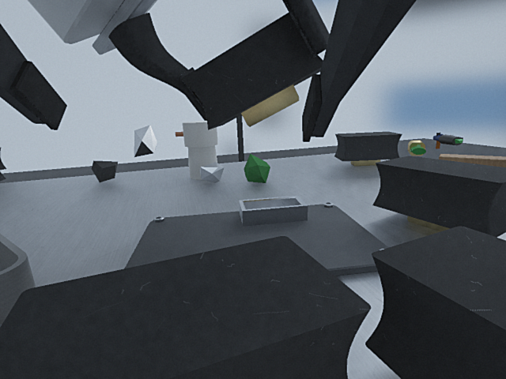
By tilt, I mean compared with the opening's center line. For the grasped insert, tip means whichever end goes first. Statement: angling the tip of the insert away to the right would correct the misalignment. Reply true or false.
false

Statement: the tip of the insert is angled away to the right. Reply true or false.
true

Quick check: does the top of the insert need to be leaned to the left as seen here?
No.

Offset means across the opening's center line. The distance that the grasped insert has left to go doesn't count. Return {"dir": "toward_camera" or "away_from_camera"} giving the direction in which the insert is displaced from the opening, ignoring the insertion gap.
{"dir": "toward_camera"}

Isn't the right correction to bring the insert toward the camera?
No

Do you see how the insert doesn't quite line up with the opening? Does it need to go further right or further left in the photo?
It needs to go further left.
